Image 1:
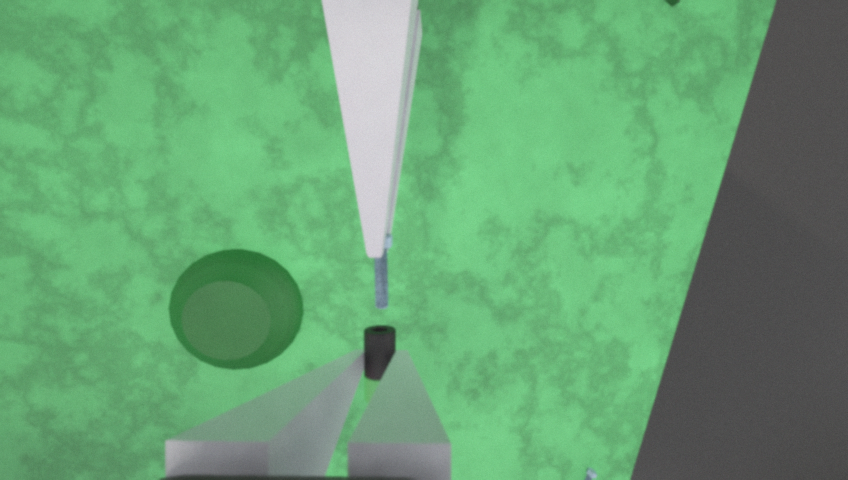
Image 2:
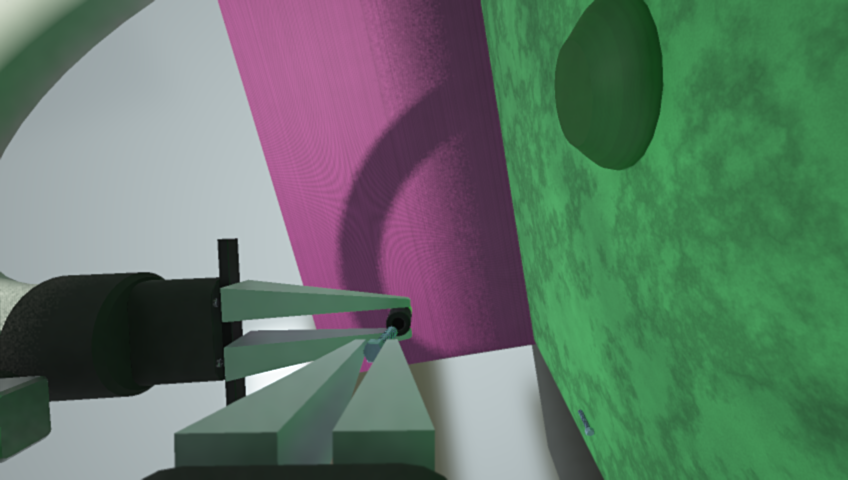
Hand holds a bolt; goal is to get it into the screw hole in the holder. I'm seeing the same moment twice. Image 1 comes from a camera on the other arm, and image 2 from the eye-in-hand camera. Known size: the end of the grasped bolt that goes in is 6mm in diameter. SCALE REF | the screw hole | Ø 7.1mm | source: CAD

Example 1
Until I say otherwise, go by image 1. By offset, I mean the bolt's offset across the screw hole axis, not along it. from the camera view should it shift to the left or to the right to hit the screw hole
to the left

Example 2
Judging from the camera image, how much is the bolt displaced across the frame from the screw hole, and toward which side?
0.9 mm toward the right

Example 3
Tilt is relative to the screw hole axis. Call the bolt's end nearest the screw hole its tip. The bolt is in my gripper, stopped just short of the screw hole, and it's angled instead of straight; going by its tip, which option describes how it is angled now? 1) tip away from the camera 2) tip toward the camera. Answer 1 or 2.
1

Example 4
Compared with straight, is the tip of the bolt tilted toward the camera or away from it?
The tip is tilted 11° away from the camera.

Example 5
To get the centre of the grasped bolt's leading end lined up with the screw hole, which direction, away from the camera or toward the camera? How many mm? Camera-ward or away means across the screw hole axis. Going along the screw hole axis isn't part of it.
Away, 2.8 mm

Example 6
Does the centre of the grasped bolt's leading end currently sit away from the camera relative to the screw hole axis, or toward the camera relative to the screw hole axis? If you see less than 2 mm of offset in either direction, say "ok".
Toward
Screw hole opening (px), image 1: (380, 329)
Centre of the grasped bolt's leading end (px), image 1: (381, 306)
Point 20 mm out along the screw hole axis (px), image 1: (379, 285)
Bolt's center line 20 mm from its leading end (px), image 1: (380, 262)
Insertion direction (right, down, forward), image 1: [0.00, 1.00, 0.05]
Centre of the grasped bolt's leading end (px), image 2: (392, 331)
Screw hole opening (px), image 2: (398, 324)
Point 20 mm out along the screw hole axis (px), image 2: (395, 334)
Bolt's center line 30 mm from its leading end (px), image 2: (374, 351)
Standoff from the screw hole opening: 11.0 mm
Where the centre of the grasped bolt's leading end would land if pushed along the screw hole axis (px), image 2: (393, 326)
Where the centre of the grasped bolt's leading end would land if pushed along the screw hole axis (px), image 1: (382, 331)

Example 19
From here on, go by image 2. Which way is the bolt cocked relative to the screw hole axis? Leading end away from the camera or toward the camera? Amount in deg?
Toward, 3°

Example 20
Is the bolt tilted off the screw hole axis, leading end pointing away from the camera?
No
